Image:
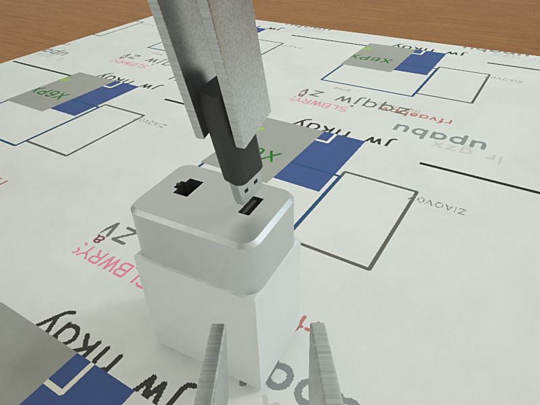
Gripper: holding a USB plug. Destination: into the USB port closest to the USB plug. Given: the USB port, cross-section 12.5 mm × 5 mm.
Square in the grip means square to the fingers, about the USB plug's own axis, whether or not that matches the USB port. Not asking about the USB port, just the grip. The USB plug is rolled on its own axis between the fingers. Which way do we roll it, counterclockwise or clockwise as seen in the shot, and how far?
Counterclockwise, 14°
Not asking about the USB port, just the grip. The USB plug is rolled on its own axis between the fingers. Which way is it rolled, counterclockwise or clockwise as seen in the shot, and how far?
Clockwise, 14°
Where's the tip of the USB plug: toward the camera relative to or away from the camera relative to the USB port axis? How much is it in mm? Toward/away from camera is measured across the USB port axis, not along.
Toward, 3.0 mm
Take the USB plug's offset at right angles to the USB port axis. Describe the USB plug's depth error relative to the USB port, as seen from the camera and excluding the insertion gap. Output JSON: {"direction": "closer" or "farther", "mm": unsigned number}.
{"direction": "closer", "mm": 3.0}
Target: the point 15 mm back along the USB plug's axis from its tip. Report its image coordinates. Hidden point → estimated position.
(241, 165)
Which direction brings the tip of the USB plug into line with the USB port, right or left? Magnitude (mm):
Right, 0.4 mm
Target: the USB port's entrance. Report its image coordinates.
(251, 205)
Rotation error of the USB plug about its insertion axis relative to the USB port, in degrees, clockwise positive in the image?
+13
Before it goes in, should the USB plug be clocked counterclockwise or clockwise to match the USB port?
counterclockwise
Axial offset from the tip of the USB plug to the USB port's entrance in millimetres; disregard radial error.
7.8 mm
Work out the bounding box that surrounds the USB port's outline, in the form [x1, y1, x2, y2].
[237, 195, 264, 215]
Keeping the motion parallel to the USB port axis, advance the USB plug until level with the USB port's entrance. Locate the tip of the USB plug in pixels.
(250, 210)
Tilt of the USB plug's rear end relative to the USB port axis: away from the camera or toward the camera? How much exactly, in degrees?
Toward, 13 deg
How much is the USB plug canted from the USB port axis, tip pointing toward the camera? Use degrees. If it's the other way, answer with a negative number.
-13
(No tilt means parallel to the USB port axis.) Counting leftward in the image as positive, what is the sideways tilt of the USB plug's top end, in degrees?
8°
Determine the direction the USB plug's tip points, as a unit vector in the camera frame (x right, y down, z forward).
[0.14, 0.65, 0.75]
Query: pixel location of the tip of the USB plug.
(249, 193)
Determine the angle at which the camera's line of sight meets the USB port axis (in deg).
54 deg
